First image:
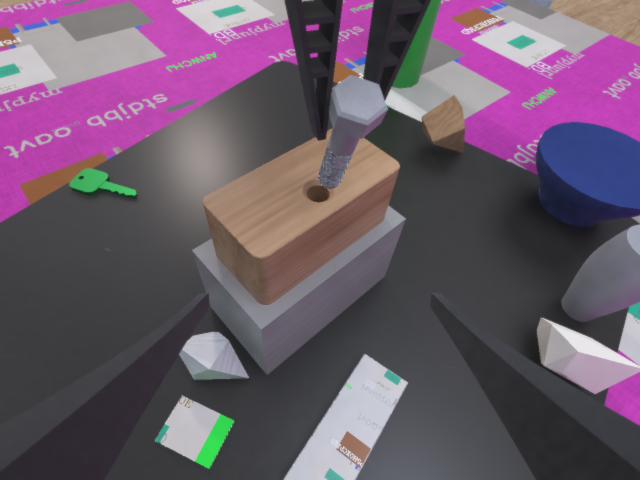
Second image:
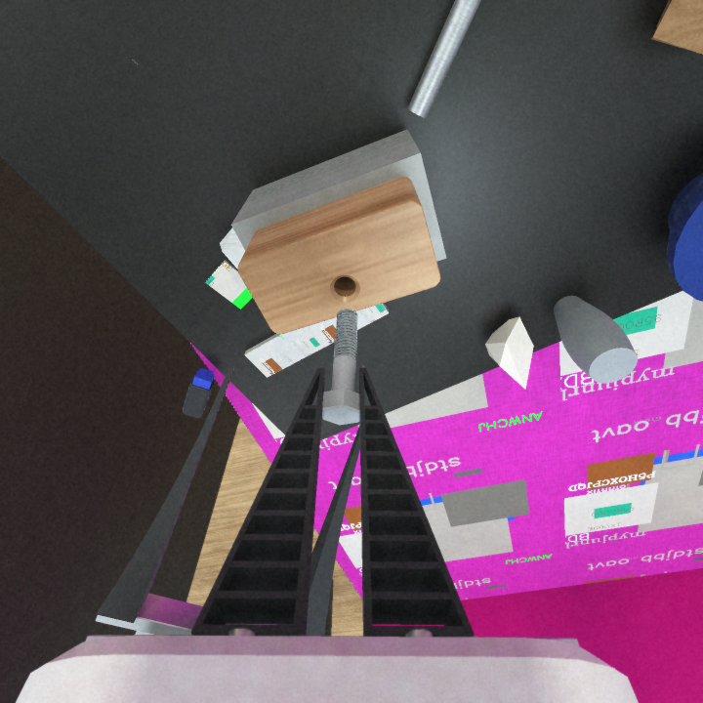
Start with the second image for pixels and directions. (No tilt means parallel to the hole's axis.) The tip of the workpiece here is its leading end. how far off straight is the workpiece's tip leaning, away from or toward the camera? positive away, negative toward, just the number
-19°
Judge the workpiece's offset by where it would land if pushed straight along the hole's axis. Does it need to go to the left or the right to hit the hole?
left
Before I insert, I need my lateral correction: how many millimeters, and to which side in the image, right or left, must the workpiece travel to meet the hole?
1.5 mm, left
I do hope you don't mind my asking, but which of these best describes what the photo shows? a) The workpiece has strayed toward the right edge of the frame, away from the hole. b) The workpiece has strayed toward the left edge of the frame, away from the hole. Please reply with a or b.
a
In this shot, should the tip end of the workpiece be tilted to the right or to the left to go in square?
It should be tilted to the left.
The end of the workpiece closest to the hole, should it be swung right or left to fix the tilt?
It should be swung left.
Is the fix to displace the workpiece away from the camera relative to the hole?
No
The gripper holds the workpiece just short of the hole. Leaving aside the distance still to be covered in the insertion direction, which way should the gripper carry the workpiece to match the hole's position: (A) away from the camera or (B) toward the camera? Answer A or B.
B
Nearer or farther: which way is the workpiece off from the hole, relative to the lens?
Farther
